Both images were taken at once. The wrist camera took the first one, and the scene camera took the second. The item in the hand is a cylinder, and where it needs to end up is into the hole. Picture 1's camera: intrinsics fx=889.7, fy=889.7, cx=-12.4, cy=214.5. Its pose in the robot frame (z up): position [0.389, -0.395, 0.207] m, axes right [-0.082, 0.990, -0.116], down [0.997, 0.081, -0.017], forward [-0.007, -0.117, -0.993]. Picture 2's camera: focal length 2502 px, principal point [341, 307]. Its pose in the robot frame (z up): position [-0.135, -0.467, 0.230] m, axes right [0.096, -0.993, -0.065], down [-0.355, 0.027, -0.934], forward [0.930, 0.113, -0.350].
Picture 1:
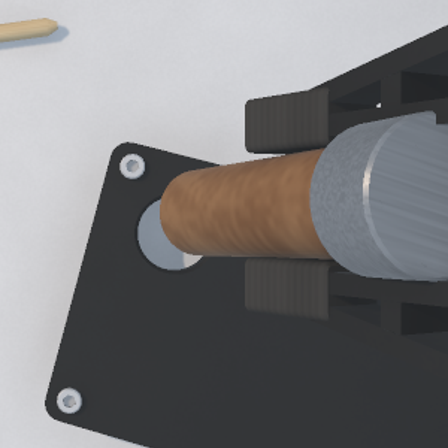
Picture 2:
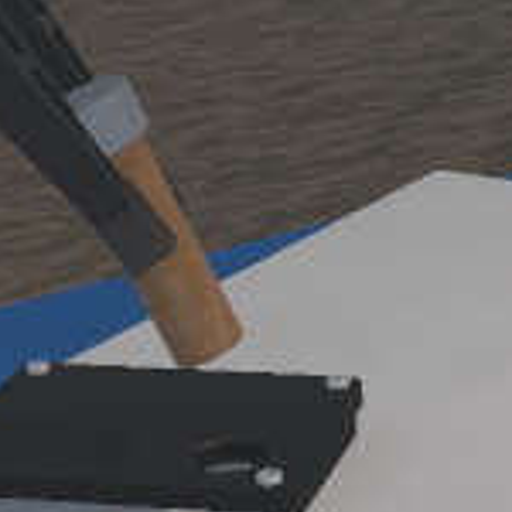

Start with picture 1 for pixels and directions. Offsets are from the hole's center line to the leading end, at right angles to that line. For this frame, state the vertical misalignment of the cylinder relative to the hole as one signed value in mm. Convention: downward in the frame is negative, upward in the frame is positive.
+4.2 mm
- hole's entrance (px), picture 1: [175, 233]
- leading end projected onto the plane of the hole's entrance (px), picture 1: [184, 215]
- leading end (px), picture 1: [198, 212]
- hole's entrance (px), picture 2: [229, 454]
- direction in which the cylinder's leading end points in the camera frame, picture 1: [-0.25, 0.03, 0.97]
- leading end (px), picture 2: [209, 347]
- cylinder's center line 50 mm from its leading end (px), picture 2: [109, 156]
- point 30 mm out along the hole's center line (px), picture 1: [190, 234]
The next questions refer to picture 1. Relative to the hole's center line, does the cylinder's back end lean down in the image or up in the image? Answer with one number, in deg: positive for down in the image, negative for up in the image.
-1
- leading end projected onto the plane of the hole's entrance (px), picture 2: [220, 462]
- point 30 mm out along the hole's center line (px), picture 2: [218, 334]
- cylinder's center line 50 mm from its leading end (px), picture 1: [364, 201]
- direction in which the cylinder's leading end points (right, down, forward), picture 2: [0.42, 0.84, 0.33]
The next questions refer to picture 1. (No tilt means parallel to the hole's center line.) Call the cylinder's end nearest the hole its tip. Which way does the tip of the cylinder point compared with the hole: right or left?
Left
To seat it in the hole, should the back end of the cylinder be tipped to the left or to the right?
left
